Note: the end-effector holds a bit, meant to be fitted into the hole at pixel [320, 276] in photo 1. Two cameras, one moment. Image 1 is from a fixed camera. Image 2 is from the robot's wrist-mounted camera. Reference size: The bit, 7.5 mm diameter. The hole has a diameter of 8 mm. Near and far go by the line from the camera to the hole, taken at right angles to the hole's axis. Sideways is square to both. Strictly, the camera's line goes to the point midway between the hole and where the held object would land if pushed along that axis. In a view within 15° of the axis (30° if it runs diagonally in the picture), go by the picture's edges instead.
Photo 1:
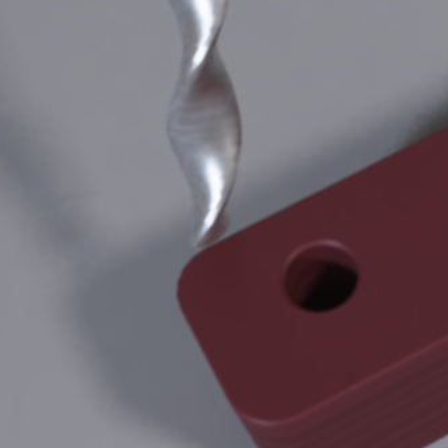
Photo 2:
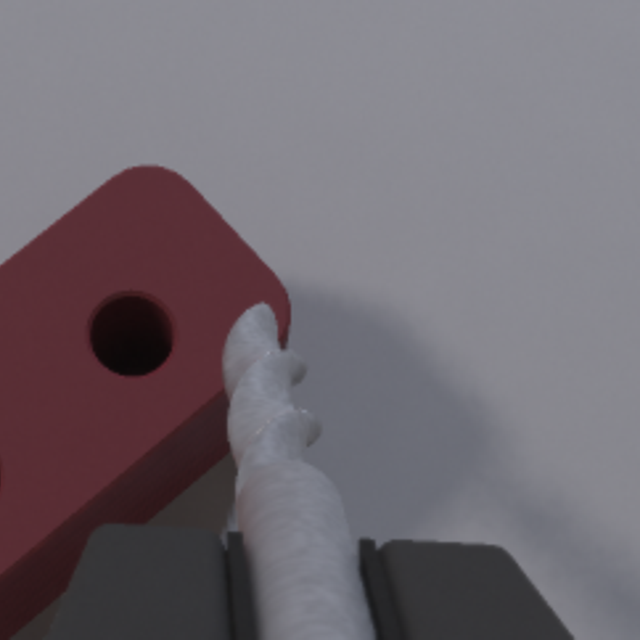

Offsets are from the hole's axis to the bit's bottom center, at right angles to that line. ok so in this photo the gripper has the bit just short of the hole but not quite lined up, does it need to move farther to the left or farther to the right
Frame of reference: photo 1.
farther to the right

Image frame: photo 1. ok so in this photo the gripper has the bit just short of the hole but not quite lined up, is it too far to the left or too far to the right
too far to the left

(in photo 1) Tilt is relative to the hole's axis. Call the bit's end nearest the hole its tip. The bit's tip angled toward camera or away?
toward

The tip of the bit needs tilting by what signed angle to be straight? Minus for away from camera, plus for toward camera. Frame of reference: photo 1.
-26°

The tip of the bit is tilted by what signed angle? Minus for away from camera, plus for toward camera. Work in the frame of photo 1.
+26°

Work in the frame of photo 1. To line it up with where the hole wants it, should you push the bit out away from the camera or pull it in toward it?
Pull in

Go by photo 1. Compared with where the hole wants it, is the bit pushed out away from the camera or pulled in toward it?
Pushed out

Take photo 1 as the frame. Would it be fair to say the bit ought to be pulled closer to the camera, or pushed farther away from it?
pulled

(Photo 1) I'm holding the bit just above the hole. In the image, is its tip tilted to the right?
No
